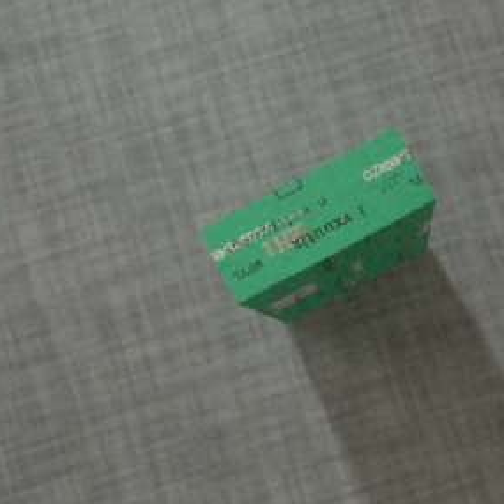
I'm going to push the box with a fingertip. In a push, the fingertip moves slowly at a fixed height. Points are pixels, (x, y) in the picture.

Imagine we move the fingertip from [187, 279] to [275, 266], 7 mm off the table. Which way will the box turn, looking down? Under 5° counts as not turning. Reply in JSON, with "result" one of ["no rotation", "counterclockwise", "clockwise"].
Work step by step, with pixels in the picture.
In the picture, it goes mostly right.
The center of mass is at [332, 241]. Projected to the push's height, it's at [340, 256].
The push's line passes through the center of mass.
Pushing right, through the center of mass, slides it with almost no turn.
Answer: {"result": "no rotation"}
